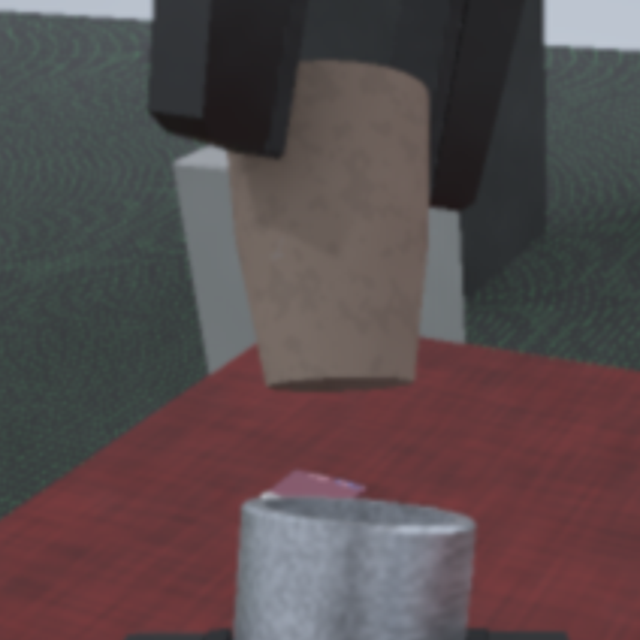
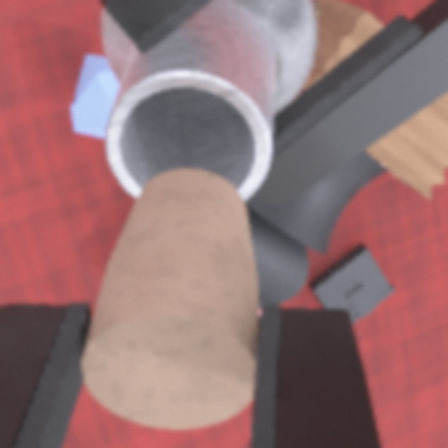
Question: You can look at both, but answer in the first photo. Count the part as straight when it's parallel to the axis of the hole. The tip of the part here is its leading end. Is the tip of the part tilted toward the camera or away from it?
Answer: toward
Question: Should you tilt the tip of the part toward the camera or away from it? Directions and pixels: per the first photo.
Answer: away
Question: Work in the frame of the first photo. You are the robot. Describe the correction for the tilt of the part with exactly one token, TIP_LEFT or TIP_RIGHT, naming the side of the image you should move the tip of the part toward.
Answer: TIP_LEFT
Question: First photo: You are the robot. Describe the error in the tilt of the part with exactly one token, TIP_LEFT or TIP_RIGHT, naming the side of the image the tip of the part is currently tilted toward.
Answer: TIP_RIGHT
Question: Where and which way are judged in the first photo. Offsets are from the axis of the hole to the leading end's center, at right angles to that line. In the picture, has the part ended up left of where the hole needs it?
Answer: Yes
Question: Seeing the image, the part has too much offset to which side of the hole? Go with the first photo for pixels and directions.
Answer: The left
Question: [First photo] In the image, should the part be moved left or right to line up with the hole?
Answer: Right
